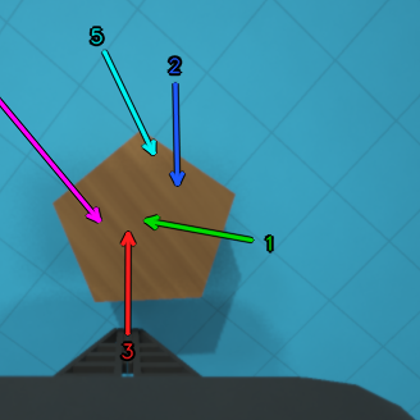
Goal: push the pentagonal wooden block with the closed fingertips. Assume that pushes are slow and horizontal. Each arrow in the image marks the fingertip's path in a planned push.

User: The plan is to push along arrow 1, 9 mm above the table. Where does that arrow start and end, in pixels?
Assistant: From [251, 240] to [146, 220]

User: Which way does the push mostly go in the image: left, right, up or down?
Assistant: left

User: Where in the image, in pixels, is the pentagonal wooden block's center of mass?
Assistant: [143, 220]

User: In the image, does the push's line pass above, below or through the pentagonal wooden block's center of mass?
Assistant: Through it

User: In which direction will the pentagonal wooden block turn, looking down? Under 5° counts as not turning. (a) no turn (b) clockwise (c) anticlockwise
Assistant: a
